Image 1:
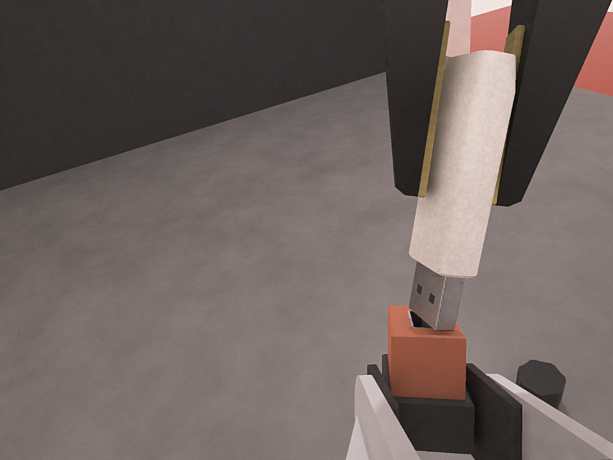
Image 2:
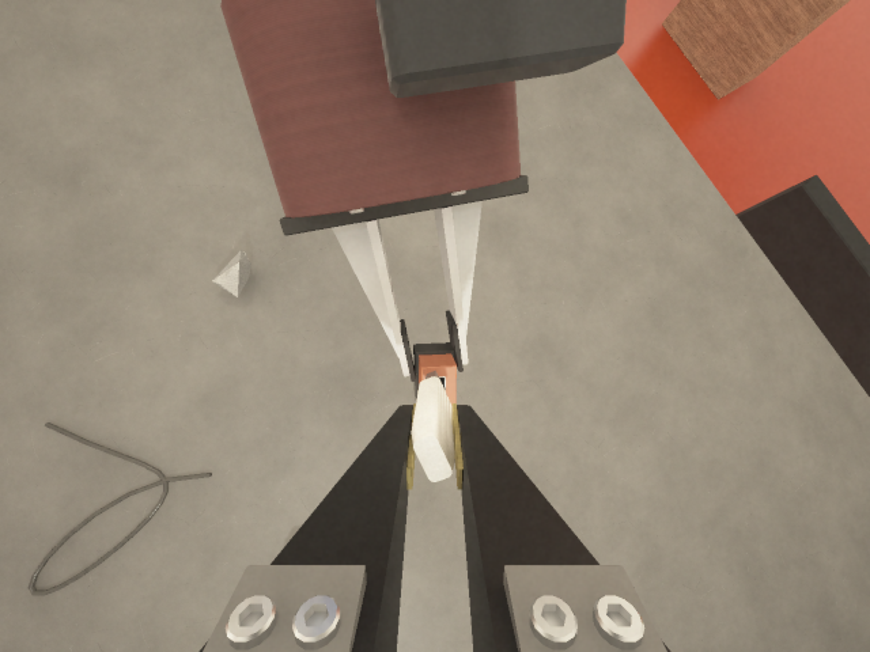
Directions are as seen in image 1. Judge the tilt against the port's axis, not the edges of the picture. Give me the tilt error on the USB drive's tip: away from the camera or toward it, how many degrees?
Away from the camera, 4°
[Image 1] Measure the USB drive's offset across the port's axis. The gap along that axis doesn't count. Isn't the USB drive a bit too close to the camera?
Yes
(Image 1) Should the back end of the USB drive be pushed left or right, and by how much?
Left, 9°
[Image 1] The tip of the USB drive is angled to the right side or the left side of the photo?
It is angled to the left side.
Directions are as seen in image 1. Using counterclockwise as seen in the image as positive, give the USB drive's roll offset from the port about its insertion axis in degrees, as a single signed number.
23
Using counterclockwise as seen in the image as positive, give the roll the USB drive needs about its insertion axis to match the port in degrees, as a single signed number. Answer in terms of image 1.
-23
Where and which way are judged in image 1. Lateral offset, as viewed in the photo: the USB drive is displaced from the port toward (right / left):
Right
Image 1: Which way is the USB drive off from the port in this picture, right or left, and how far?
Right, 1.6 mm
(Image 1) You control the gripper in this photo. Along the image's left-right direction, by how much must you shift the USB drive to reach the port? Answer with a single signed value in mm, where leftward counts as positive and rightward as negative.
+1.6 mm
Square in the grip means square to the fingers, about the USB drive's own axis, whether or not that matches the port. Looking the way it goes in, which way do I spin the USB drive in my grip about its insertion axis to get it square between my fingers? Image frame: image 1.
Clockwise
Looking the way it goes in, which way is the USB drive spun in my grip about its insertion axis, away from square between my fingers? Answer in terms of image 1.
Counterclockwise
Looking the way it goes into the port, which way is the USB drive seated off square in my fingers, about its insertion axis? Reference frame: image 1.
Counterclockwise
